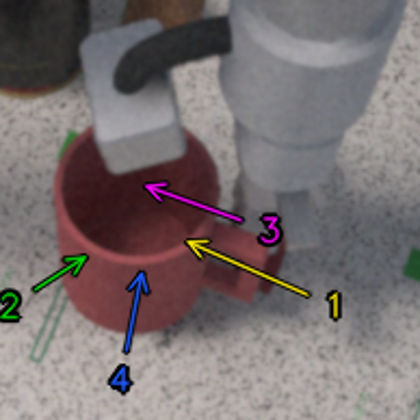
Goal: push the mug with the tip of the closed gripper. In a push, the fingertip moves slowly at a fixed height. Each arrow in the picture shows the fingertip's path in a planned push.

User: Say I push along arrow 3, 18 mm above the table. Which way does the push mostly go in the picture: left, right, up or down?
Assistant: left

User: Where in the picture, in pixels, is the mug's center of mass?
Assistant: (145, 240)

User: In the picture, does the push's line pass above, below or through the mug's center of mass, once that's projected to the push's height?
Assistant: Above it

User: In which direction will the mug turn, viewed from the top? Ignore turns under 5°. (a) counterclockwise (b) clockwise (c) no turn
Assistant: a
